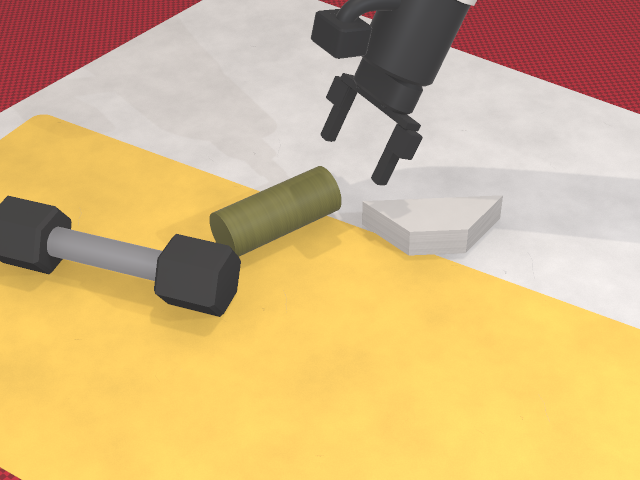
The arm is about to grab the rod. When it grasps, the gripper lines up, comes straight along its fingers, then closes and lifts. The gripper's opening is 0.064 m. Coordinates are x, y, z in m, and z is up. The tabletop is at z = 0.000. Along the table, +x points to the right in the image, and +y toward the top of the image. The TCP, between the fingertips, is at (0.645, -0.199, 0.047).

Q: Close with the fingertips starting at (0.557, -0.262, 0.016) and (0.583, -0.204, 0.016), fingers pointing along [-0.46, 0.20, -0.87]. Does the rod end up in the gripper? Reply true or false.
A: false
